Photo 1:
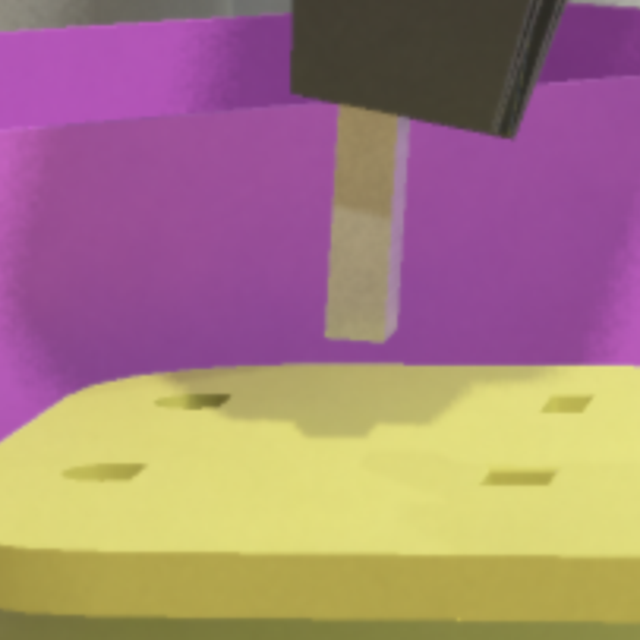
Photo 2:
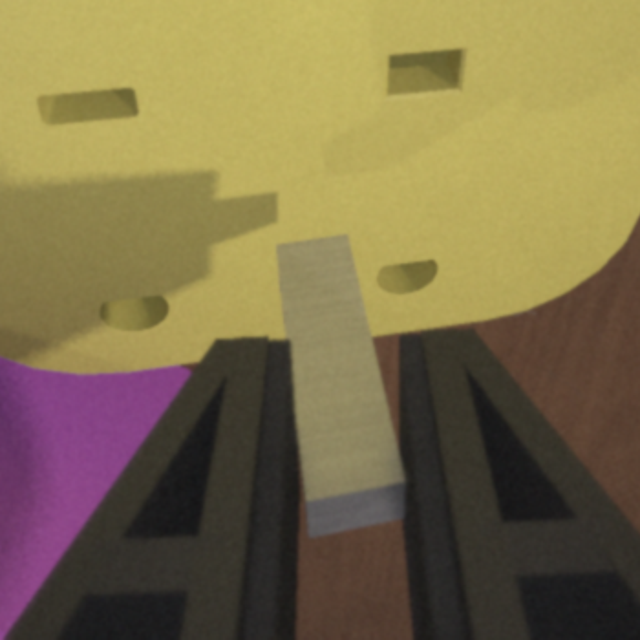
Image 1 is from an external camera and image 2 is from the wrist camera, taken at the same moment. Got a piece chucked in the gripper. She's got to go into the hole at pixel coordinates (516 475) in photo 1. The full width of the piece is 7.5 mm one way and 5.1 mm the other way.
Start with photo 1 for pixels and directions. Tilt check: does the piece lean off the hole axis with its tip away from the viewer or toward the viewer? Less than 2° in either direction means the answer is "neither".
neither
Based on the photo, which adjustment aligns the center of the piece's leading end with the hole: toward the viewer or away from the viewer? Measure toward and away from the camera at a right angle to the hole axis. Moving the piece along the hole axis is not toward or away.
toward
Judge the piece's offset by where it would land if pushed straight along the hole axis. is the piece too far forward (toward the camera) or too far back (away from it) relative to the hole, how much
too far back, 15.7 mm
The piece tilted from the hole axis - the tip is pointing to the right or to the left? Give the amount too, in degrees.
4° left
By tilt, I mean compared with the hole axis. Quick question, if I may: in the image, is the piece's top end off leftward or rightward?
It is off 4° rightward.
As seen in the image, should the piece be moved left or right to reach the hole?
Right
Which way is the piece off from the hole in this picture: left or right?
left
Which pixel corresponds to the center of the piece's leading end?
(361, 332)
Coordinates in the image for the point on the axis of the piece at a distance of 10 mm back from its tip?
(368, 217)
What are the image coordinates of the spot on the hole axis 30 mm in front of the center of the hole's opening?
(513, 112)
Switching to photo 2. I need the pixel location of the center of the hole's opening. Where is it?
(425, 74)
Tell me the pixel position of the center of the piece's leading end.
(312, 256)
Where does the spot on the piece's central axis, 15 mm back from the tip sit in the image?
(335, 390)
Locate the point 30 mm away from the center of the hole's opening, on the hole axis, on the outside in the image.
(525, 328)
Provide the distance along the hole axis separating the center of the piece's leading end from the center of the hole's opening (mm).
9.7
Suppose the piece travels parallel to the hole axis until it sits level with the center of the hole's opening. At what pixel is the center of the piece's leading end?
(302, 186)
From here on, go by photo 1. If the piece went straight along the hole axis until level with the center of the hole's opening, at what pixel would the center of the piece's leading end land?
(362, 444)
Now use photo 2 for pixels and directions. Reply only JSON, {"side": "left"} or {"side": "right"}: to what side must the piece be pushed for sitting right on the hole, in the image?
{"side": "right"}
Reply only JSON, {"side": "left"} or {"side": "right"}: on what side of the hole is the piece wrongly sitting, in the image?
{"side": "left"}
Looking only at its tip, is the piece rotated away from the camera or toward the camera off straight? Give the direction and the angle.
Away from the camera, 4°
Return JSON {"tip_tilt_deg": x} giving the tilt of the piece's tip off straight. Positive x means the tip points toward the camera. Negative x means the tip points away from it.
{"tip_tilt_deg": -4}
